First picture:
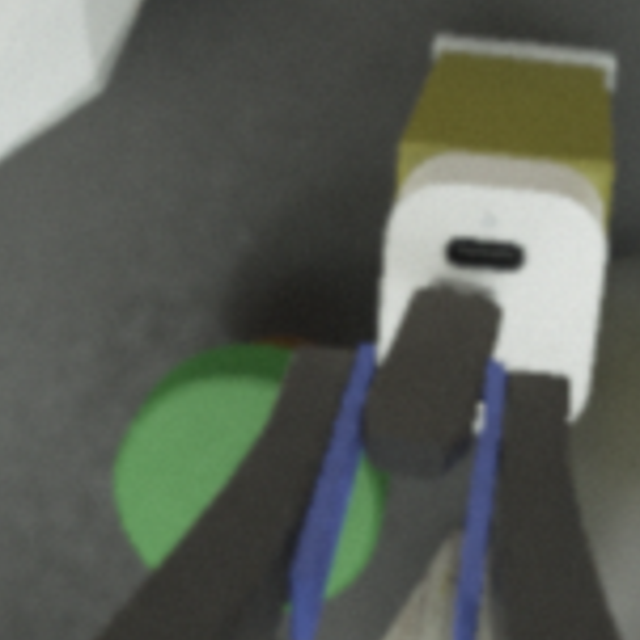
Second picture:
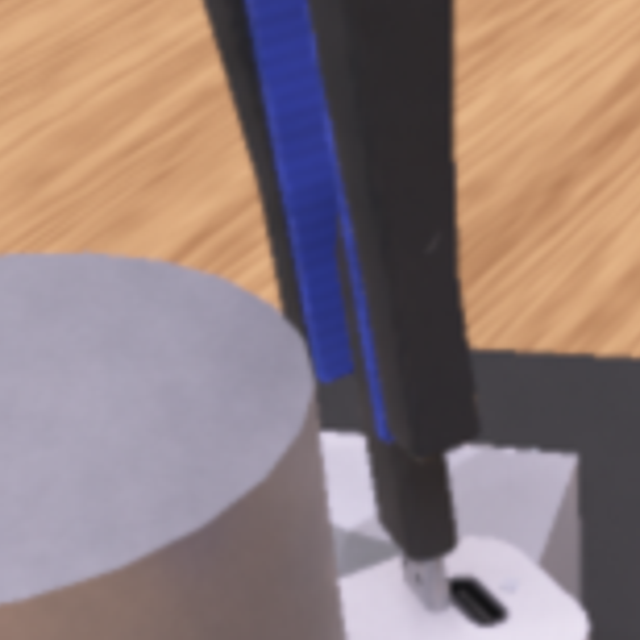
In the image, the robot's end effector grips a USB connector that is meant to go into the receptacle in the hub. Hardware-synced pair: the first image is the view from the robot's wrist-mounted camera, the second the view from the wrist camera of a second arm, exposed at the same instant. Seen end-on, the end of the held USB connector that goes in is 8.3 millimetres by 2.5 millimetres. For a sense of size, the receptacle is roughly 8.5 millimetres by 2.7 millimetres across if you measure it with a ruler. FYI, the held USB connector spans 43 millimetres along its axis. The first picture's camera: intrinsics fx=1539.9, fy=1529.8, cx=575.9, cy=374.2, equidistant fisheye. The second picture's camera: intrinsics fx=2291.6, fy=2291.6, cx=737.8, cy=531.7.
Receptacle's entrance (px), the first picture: (485, 254)
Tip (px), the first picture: (464, 290)
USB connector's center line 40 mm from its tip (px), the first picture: (410, 444)
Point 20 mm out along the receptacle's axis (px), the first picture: (473, 320)
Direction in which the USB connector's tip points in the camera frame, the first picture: [0.06, -0.41, 0.91]
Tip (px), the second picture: (427, 594)
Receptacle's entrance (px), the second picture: (474, 601)
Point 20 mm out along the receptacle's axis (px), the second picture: (456, 432)
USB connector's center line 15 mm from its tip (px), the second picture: (408, 465)
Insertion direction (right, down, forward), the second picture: [0.02, 0.82, 0.57]
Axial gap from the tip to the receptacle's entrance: 1.5 mm
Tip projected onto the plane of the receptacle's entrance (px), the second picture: (428, 605)
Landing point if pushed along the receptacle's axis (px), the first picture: (464, 285)
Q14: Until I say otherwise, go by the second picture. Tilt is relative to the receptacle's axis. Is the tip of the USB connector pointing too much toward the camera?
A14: Yes
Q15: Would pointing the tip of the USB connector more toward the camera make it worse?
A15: Yes
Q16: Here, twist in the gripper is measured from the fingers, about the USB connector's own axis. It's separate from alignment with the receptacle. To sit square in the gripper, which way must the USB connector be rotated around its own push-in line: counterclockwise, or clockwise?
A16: It must be rotated counterclockwise, by 5 degrees.
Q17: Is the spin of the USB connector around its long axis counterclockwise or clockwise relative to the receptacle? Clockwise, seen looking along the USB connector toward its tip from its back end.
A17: Clockwise
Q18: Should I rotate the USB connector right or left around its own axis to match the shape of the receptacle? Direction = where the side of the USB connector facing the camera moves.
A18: Right
